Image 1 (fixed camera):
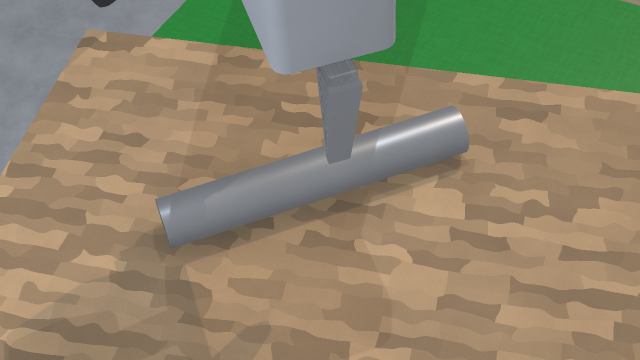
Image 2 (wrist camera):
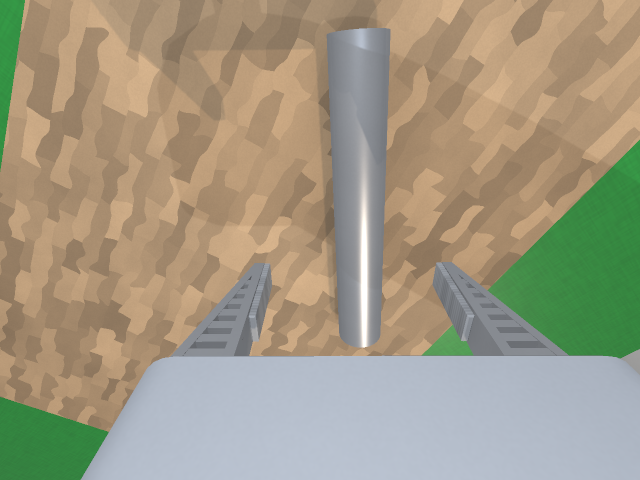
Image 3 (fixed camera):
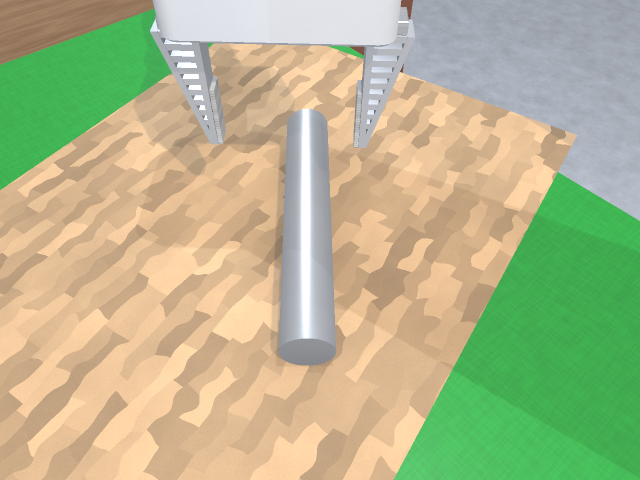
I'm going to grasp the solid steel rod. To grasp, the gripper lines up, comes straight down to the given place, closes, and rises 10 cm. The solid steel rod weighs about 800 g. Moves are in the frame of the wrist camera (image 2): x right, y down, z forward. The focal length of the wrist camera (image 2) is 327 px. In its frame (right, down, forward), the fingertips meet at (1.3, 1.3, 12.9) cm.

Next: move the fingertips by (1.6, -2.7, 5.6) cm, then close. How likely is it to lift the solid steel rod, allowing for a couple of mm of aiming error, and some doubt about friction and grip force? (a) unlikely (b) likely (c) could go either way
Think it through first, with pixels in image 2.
Open fingertips: (314, 216) and (427, 215)
Their height above the table: 1.1 cm
Way in: clear.
The fingers overlap it by 1.7 cm from their tips.
Width at the pads: 2.7 cm
Once gripped, the pads press on it head-on.
Weight: about 800 g
Center of mass: (359, 214), 0.3 cm horizontally from the middle of where it's gripped
The pads can hold that.
Answer: b

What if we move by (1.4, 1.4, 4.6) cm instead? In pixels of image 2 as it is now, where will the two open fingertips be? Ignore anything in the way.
(309, 291) and (429, 291)

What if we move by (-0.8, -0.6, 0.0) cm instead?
(252, 260) and (414, 259)

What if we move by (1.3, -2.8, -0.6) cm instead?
(302, 203) and (473, 201)

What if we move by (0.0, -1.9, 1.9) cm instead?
(277, 228) and (419, 227)

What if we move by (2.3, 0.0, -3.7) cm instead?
(334, 288) and (562, 287)

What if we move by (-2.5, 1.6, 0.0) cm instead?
(208, 315) and (370, 315)

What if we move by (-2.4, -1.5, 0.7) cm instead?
(215, 237) and (369, 236)

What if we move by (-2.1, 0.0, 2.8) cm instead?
(237, 268) and (370, 267)
